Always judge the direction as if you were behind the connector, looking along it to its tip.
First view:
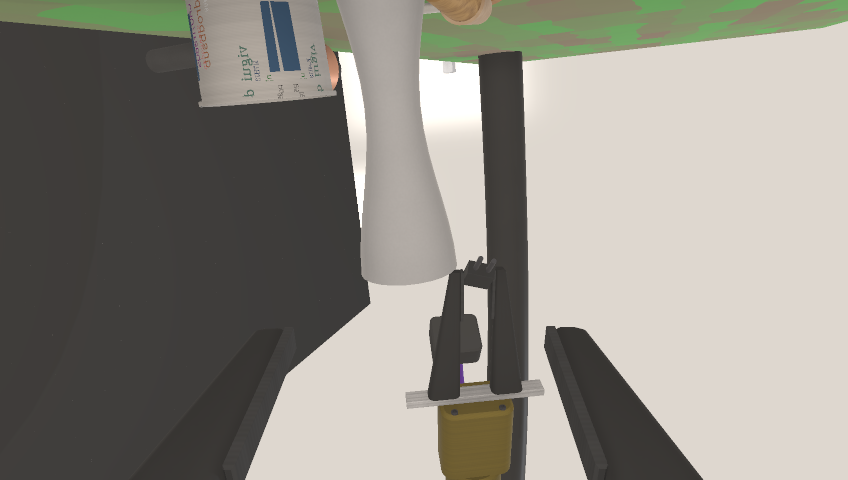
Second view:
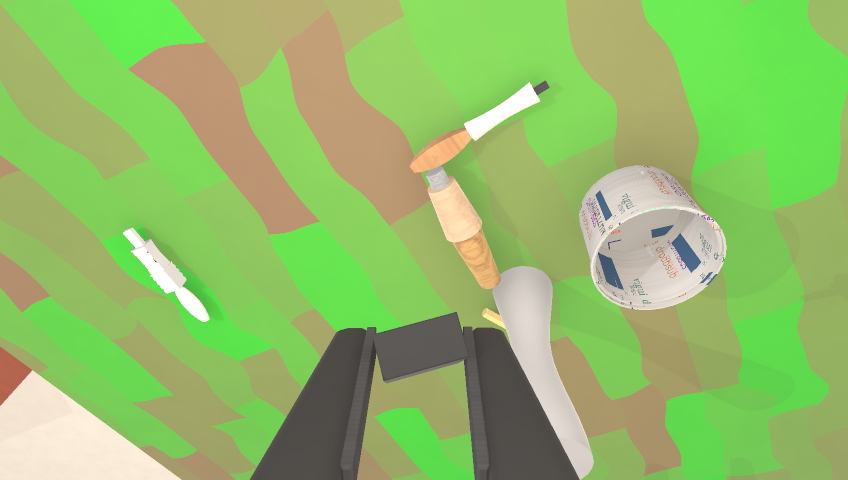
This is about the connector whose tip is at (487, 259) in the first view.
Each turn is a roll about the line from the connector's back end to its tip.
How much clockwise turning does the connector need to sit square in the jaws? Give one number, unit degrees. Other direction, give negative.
15.2
